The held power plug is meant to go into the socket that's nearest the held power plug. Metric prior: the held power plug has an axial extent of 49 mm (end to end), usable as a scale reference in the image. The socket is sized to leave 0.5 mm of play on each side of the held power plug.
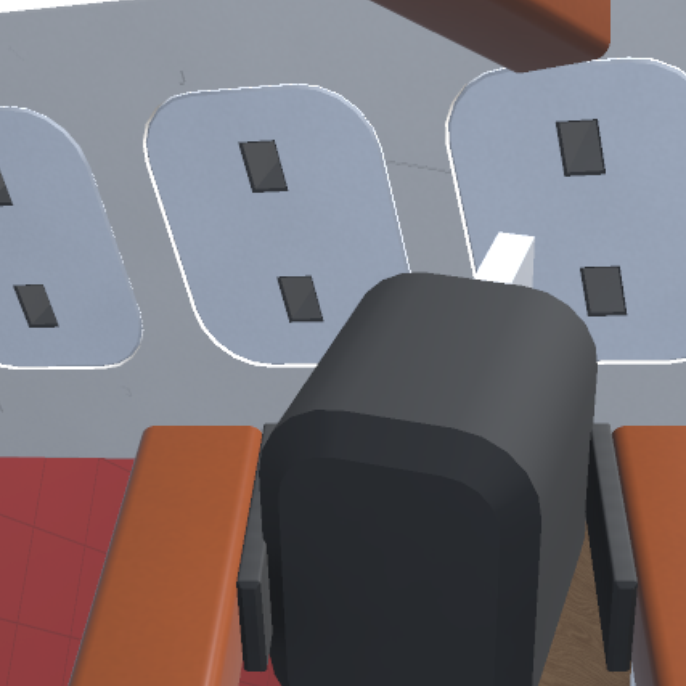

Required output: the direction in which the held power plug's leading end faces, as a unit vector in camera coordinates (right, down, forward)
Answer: [0.27, -0.49, 0.83]

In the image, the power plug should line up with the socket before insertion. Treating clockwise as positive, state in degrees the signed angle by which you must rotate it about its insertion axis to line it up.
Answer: -11°

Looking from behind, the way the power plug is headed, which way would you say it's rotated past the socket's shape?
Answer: Clockwise.

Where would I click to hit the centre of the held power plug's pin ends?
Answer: (513, 345)

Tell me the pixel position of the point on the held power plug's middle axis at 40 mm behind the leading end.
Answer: (415, 552)

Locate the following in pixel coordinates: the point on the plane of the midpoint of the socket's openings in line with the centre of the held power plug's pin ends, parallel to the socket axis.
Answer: (584, 185)

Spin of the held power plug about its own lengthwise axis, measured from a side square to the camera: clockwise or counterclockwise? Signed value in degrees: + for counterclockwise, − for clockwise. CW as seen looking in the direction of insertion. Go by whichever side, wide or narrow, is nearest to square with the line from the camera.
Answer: 20

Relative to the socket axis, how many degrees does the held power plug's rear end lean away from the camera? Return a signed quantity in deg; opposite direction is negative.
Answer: -4

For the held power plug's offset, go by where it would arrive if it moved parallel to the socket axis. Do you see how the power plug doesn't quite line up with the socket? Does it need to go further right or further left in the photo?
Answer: It needs to go further right.

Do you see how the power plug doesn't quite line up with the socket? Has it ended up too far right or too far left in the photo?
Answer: It's ended up too far left.

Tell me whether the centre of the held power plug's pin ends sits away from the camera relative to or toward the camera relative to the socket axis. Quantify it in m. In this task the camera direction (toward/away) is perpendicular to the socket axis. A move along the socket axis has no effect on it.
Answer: toward, 0.0047 m

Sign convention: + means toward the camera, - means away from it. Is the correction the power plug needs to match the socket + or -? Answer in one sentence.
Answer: The correction is -.

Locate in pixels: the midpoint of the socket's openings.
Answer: (592, 221)

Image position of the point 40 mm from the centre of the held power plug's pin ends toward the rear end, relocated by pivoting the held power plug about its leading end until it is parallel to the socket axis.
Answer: (410, 575)
